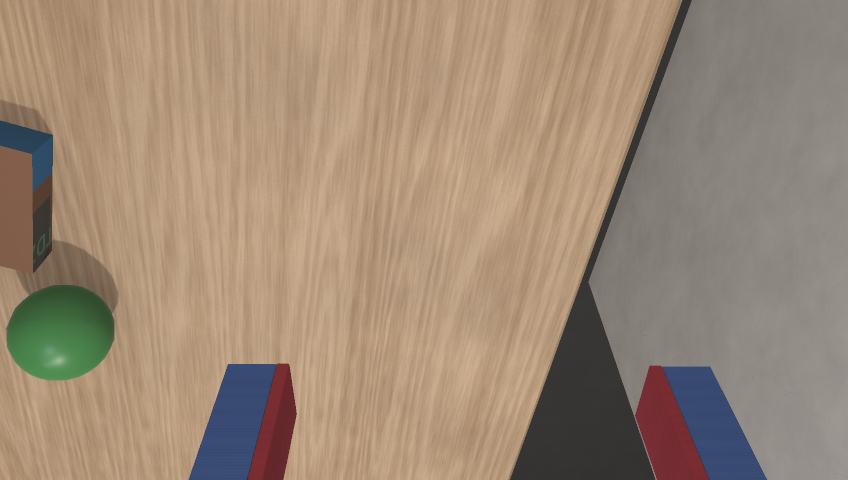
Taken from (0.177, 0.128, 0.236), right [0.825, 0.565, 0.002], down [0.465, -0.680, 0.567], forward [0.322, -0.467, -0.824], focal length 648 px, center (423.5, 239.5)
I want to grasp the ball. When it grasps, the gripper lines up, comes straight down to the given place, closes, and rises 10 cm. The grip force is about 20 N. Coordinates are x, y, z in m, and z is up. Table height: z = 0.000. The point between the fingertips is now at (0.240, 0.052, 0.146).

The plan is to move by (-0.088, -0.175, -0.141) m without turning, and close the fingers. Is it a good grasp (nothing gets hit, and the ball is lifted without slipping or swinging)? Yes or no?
Yes
